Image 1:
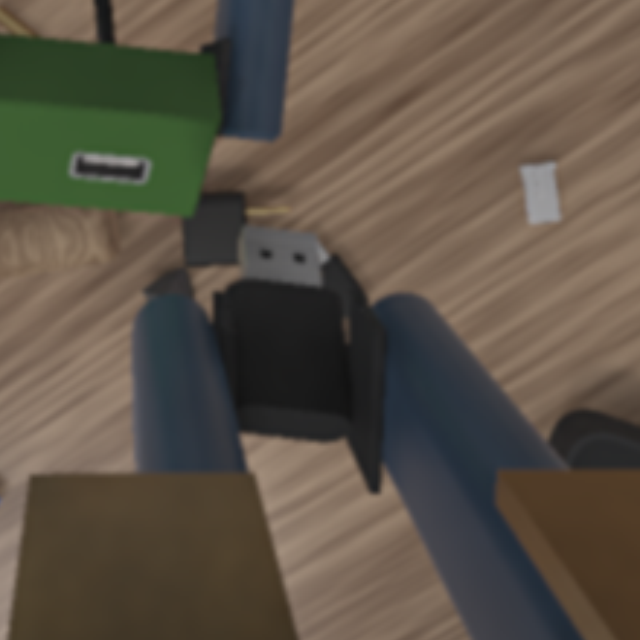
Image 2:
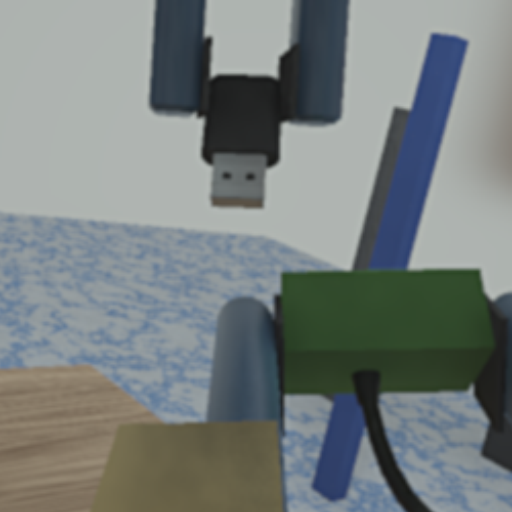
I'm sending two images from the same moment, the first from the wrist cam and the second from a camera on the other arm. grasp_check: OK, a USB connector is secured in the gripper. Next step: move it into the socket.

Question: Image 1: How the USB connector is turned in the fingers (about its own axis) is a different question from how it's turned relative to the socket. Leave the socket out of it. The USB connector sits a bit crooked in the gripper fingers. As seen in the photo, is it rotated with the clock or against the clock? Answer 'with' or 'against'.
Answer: with
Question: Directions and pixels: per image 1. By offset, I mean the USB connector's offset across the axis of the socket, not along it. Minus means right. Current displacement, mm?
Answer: -27.2 mm
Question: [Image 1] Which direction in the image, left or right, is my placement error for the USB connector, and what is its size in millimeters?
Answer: Right, 27.2 mm
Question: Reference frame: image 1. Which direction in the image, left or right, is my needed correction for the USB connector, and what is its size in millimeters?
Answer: Left, 27.2 mm
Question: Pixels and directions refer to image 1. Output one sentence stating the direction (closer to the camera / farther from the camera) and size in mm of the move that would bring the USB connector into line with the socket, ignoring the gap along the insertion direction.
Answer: Move it 1.8 mm farther from the camera.
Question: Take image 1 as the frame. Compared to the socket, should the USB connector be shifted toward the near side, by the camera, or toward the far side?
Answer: Toward the far side, 1.8 mm.
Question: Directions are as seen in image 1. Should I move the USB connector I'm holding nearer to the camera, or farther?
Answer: I should move it farther.
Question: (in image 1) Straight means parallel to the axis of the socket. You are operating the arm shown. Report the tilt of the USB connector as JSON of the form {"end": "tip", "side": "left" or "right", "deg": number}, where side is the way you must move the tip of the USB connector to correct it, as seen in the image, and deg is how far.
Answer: {"end": "tip", "side": "left", "deg": 3}
